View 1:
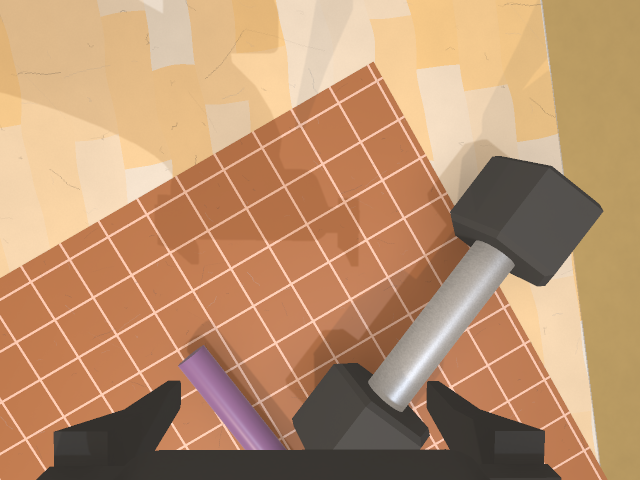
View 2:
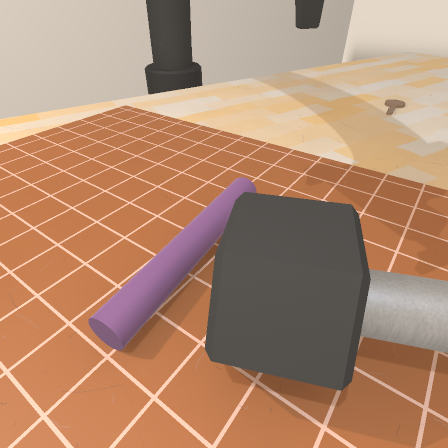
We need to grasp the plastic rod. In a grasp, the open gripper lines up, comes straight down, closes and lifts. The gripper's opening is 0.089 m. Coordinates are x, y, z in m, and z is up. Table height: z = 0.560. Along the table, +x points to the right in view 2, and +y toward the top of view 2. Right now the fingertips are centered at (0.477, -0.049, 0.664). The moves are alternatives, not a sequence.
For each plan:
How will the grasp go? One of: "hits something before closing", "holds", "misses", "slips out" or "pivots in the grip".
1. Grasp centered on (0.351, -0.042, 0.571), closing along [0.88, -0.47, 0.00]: hits something before closing
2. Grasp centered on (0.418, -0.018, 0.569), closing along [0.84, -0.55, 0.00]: holds
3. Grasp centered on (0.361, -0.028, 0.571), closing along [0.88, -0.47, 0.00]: hits something before closing
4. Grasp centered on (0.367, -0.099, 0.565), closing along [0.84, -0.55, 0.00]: hits something before closing
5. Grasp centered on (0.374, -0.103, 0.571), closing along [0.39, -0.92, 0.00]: slips out
